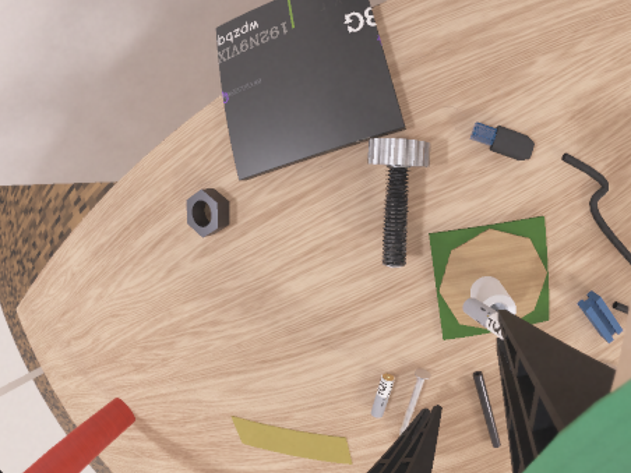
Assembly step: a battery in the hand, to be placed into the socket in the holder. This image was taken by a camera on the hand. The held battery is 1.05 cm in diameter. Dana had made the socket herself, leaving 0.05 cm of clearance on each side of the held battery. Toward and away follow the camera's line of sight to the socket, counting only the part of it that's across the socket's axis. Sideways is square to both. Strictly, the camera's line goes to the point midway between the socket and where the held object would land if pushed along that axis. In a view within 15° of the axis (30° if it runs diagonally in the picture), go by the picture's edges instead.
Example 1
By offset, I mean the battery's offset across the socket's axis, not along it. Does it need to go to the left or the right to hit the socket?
right

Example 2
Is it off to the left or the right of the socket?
left

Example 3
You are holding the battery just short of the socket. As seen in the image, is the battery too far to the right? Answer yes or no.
No

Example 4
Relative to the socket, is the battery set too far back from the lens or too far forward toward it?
Too far forward toward the lens, 12.7 mm.

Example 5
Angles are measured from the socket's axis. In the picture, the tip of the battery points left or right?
left
